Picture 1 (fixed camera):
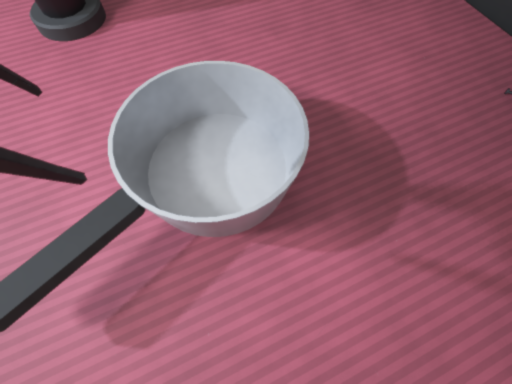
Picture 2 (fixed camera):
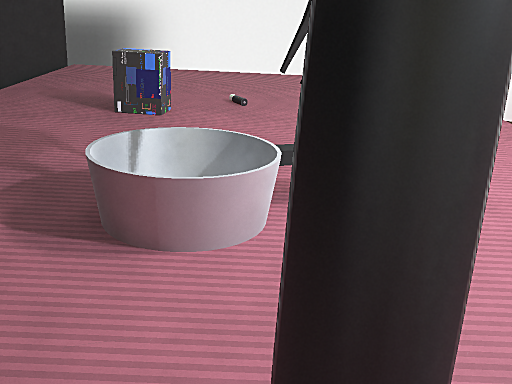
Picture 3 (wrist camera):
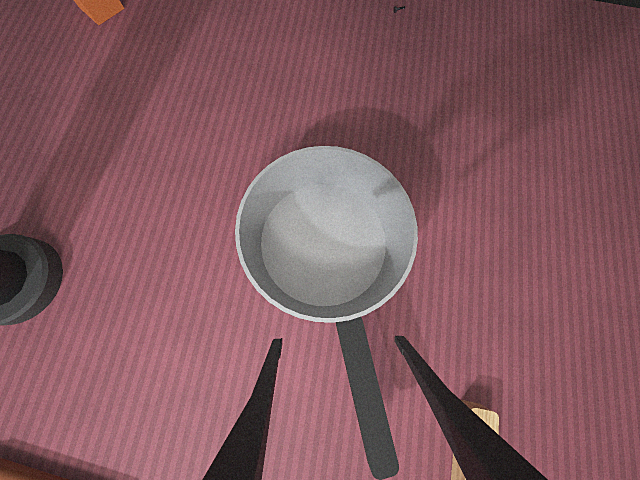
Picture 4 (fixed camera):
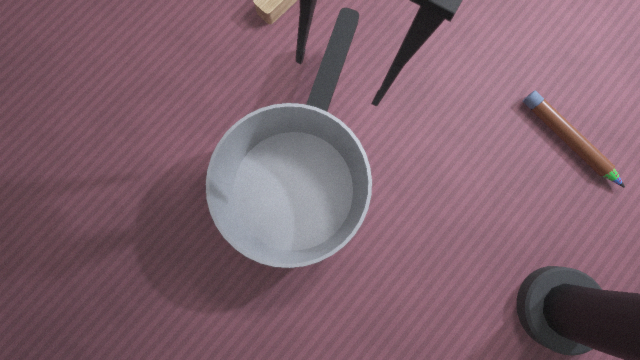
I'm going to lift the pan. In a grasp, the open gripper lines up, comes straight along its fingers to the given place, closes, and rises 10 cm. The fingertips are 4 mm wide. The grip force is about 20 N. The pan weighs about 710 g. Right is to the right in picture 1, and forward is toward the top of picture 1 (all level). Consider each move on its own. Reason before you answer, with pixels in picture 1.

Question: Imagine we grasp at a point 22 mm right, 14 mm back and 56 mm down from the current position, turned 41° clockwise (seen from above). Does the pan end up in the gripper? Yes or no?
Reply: Open fingertips: (116, 244) and (144, 157)
Their height above the table: 68 mm
Way in: clear.
Between the pads: nothing. They close 5 mm short of it.
Answer: No

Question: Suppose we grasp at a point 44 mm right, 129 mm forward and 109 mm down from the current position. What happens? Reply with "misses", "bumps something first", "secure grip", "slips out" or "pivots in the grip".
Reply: Open fingertips: (179, 82) and (210, 121)
Their height above the table: 15 mm
Way in: clear.
The fingers overlap it by 53 mm from their tips.
Width at the pads: 13 mm
Once gripped, the pads press on it about 5° from head-on.
Weight: about 710 g
Center of mass: (210, 160)
That's more twist than the pads can resist.
Answer: pivots in the grip
